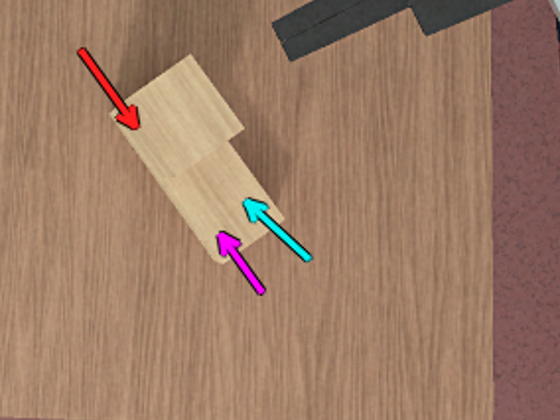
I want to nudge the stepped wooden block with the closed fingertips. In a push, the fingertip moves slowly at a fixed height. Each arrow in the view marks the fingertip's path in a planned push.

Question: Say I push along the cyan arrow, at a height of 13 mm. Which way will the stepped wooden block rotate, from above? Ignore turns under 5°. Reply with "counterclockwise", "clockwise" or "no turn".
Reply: no turn
